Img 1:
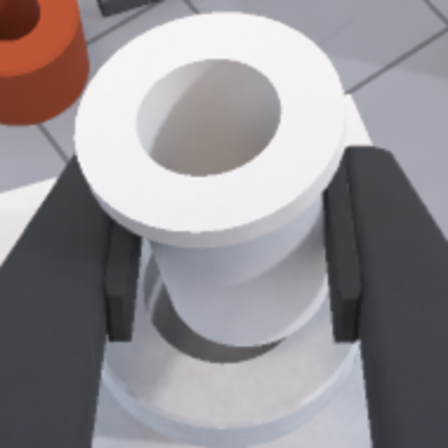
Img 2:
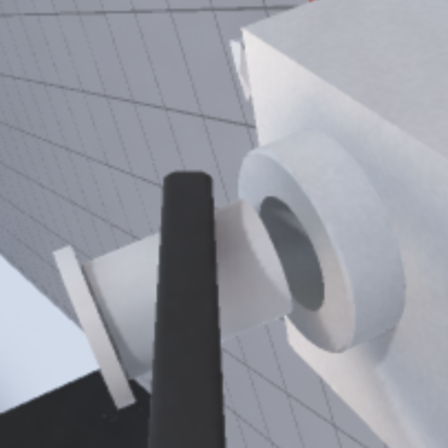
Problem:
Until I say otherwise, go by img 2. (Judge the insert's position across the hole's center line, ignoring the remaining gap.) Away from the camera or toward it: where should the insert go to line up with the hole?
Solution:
Away from it

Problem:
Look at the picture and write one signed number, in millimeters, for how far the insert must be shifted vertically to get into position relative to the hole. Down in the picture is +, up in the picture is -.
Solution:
+1 mm

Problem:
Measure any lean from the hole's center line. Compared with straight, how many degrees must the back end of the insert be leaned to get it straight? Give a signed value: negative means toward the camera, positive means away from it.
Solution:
-11°
